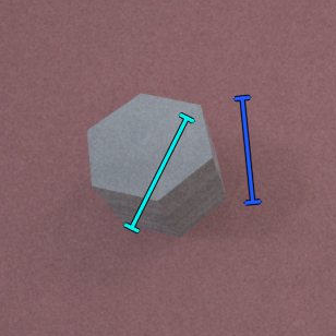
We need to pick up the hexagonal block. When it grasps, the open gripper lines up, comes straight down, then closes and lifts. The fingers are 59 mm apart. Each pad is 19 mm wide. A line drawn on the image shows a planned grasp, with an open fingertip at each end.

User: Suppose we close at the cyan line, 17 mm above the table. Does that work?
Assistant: Yes
